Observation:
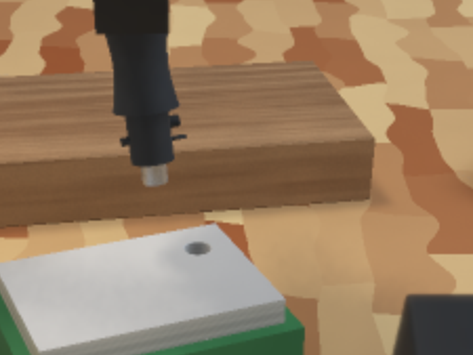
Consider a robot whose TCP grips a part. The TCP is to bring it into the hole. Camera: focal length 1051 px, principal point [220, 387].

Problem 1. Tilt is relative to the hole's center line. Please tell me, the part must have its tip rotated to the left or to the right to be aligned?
To the left.

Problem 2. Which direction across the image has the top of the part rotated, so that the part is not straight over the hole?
Left

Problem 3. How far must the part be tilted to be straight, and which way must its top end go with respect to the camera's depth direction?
9 degrees, top end toward the camera

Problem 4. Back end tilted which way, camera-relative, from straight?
Away from the camera.

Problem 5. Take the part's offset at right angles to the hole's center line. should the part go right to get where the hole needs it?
yes

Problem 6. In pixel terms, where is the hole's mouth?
[197, 248]

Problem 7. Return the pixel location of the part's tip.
[155, 182]

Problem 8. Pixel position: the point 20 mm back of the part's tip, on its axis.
[144, 93]

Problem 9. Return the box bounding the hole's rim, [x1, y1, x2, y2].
[184, 241, 211, 254]

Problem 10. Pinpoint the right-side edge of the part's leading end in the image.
[168, 181]

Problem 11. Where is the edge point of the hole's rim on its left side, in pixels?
[184, 248]

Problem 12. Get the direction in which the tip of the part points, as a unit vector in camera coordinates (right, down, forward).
[0.10, 0.89, 0.44]

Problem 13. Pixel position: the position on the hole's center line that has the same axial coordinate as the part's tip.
[197, 182]

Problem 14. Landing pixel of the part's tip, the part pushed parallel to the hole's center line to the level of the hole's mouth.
[157, 248]
